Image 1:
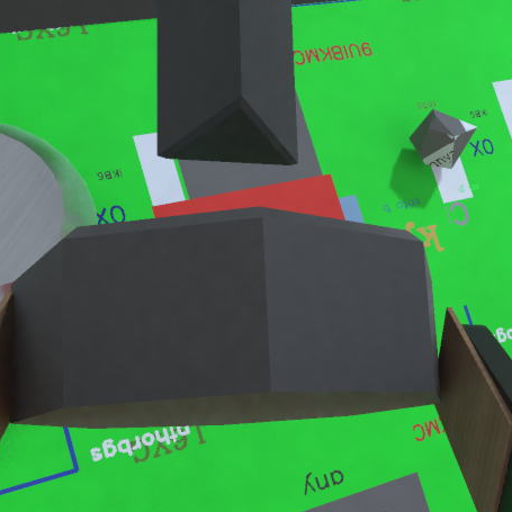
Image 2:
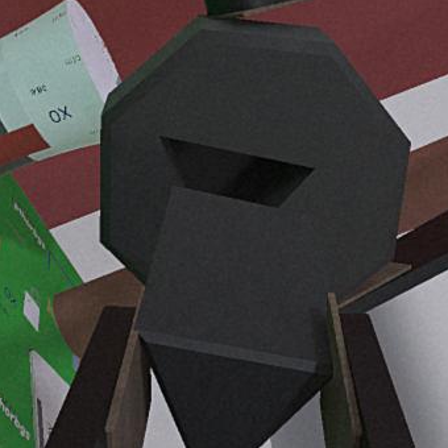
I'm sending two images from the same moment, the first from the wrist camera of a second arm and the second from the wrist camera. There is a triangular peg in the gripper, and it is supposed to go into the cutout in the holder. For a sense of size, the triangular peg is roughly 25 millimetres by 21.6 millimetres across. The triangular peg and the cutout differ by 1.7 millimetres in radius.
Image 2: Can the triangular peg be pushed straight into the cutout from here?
No. Tilt the triangular peg's tail end 4° right, pivoting on its tip. Then guide it straight in.
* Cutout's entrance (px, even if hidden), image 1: [241, 277]
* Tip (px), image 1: [233, 145]
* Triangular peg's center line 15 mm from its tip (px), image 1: [231, 66]
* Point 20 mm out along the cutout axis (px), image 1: [236, 161]
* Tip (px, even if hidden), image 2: [237, 238]
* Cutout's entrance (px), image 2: [229, 195]
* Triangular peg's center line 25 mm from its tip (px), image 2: [234, 295]
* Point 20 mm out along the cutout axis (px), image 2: [235, 229]
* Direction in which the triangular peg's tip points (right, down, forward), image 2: [-0.10, -0.44, 0.89]
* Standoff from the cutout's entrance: 22.8 mm
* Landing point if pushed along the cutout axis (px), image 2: [230, 198]
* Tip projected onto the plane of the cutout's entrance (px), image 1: [238, 277]

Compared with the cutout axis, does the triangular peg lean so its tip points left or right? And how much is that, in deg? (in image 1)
1° left

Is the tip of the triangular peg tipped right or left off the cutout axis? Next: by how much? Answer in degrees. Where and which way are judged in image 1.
1° left
